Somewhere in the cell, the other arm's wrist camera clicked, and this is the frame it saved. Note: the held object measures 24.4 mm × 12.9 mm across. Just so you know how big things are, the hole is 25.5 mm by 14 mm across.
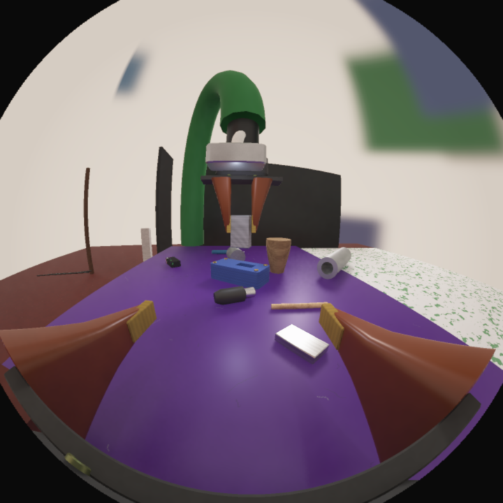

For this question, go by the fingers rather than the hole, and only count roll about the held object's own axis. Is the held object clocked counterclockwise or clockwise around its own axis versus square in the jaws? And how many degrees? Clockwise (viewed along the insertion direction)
Clockwise, 20.1°

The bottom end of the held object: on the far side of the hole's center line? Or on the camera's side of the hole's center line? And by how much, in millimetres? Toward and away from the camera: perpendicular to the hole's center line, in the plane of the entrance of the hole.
Can't tell exactly from this view: somewhere between 19.0 mm to the camera's side and 2.0 mm to the far side. A closer look or another angle would help.

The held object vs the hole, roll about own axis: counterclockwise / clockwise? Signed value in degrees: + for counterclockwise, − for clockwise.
13.7
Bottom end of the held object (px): (240, 247)
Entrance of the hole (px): (245, 265)
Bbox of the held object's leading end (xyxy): [231, 246, 250, 248]
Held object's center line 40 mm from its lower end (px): (241, 217)
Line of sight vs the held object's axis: 79.9°
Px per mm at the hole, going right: 0.7
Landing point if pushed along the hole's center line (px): (240, 265)
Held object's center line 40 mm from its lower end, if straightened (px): (241, 217)
